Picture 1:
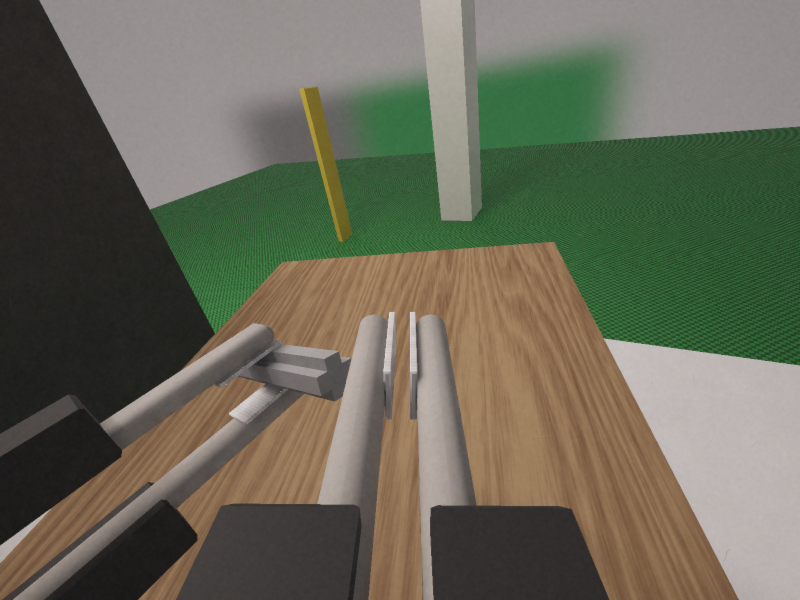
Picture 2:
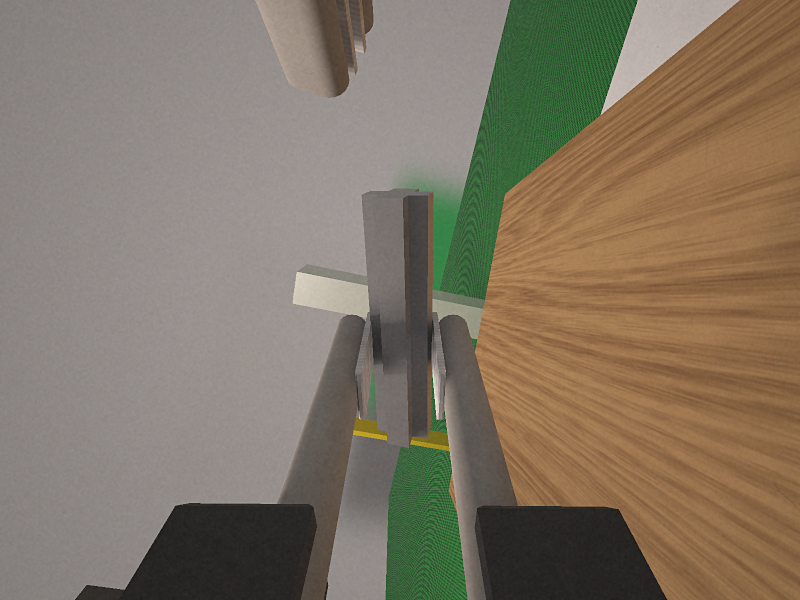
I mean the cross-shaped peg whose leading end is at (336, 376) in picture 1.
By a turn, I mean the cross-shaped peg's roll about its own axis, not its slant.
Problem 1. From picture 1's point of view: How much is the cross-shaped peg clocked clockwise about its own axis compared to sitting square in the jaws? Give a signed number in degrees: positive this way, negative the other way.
14
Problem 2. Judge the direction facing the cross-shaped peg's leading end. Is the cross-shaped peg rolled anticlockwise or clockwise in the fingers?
Clockwise
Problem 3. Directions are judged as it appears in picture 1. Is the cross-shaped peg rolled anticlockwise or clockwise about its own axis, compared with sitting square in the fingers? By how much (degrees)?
Clockwise, 14 degrees
